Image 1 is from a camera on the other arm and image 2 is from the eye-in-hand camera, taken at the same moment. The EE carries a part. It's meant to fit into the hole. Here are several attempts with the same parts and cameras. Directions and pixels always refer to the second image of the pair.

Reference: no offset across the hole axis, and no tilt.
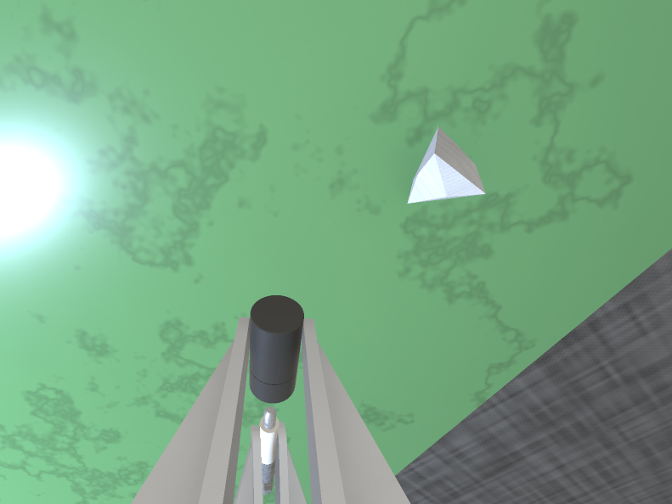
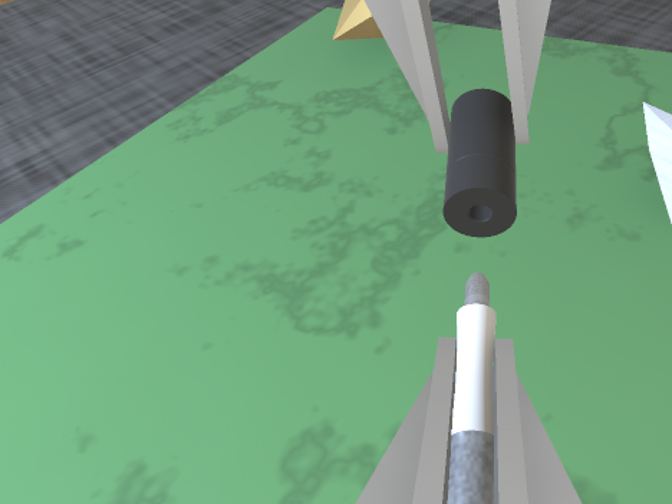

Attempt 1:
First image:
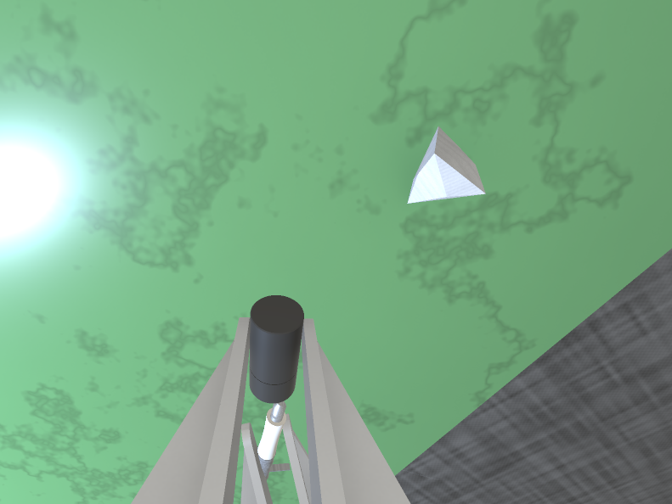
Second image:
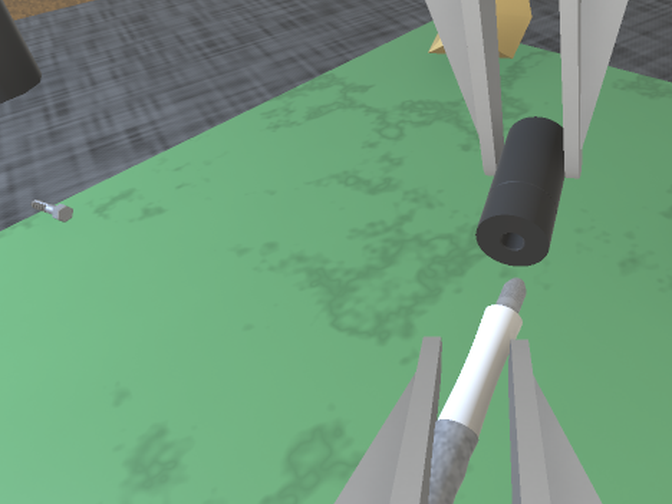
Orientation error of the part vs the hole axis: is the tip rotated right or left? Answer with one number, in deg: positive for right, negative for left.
7

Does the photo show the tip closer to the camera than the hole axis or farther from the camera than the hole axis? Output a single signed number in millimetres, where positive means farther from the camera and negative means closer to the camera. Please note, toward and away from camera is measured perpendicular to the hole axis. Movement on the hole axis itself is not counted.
-1.3

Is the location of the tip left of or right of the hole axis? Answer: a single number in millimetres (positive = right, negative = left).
3.4

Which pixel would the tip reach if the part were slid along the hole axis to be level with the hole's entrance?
[528, 241]

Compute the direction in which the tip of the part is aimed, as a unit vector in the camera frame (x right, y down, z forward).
[0.33, -0.68, 0.66]

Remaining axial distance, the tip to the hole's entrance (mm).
11.7 mm

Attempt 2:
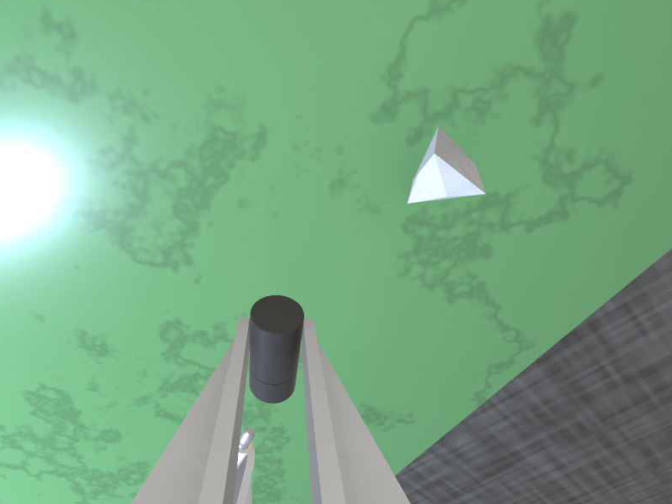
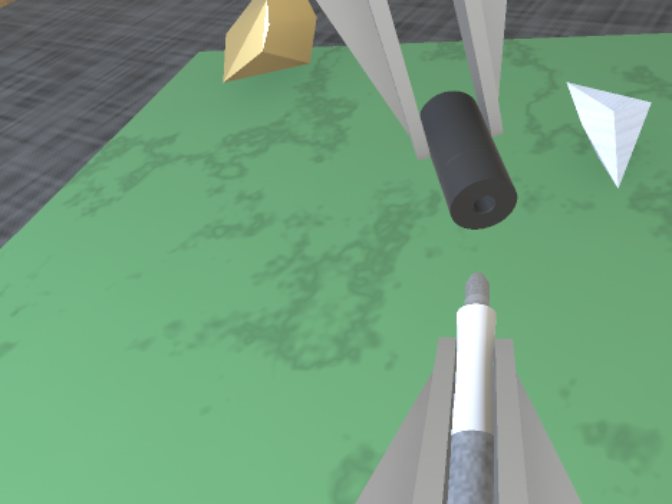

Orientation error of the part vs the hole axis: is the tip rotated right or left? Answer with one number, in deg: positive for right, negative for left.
17

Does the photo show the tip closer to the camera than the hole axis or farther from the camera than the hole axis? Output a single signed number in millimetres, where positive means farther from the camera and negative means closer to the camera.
-6.0

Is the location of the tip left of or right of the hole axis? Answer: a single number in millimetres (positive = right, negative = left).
-6.9

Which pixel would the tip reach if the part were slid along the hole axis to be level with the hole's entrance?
[450, 199]

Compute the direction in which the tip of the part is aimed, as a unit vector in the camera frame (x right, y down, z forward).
[0.02, -0.75, 0.66]

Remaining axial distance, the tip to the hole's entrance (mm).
23.7 mm

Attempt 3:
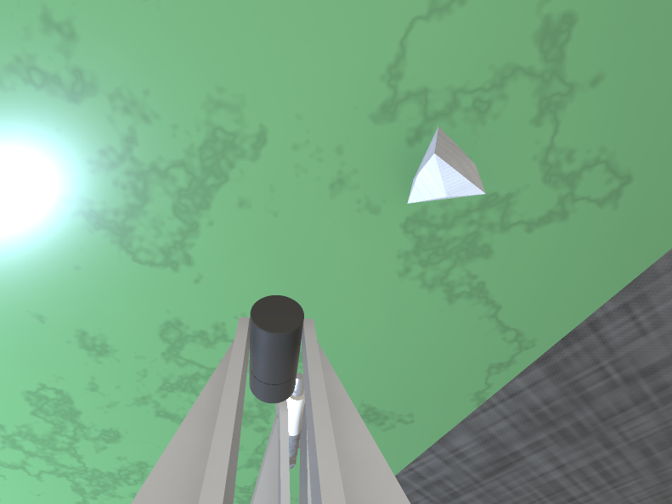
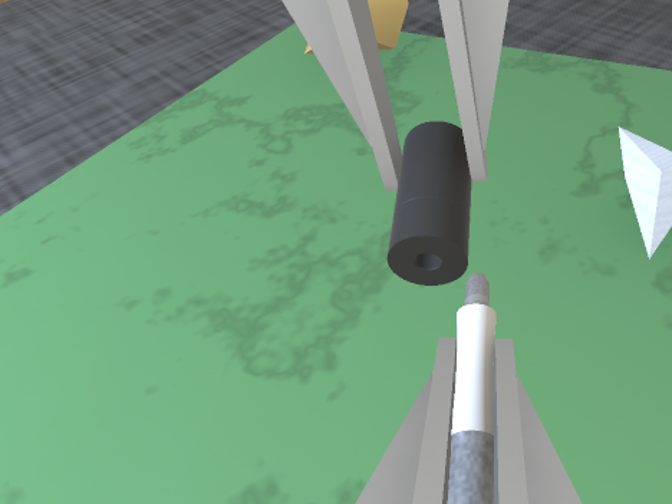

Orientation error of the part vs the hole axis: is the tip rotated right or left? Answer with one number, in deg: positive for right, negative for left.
0

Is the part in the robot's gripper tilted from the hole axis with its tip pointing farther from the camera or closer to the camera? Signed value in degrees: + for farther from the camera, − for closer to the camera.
0

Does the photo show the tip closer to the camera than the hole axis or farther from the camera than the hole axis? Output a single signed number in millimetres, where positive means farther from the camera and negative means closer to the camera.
2.0

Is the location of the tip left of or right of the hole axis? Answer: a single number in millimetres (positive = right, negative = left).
10.7

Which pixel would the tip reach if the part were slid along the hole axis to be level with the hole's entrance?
[478, 270]

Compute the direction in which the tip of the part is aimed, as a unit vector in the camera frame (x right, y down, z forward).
[0.02, -0.75, 0.66]

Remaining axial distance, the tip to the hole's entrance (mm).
1.5 mm

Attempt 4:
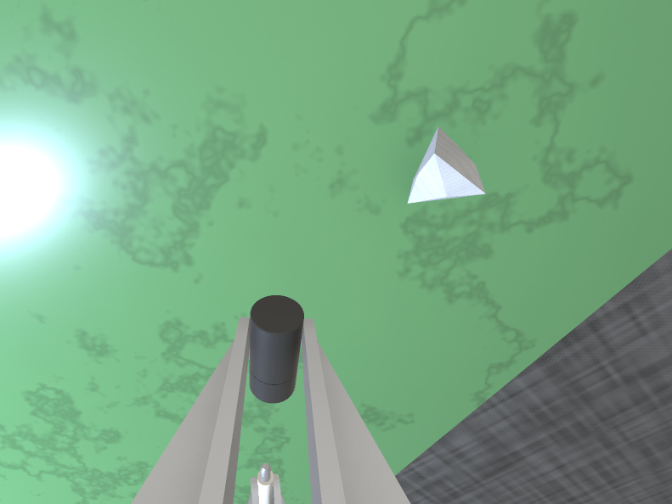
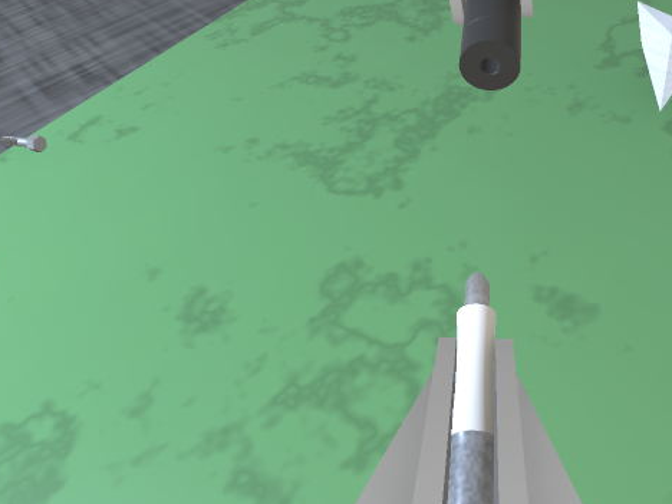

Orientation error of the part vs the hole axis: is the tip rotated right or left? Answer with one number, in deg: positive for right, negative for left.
-1

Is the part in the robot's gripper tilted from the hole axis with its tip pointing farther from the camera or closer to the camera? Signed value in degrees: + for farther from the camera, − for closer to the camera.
3

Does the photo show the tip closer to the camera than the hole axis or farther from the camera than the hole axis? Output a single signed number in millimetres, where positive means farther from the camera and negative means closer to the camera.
2.0

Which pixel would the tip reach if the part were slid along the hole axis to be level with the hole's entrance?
[489, 72]

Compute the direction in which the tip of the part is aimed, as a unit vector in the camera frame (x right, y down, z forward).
[0.02, -0.75, 0.66]

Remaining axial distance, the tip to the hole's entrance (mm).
67.7 mm
